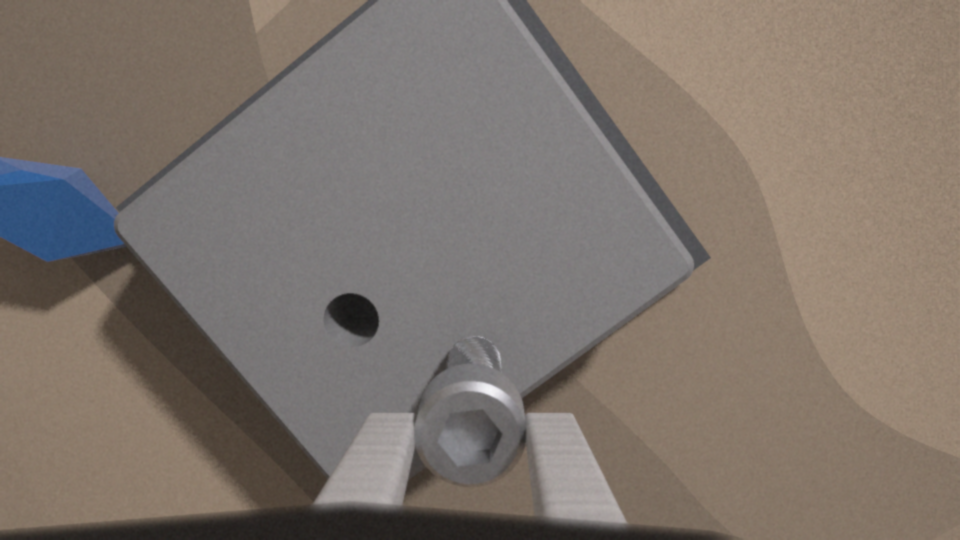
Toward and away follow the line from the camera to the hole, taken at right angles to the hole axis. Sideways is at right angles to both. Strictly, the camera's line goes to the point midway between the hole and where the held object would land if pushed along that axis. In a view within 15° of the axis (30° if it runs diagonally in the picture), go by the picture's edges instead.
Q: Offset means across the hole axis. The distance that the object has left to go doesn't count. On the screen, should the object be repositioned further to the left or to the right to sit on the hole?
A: It should be repositioned further to the left.
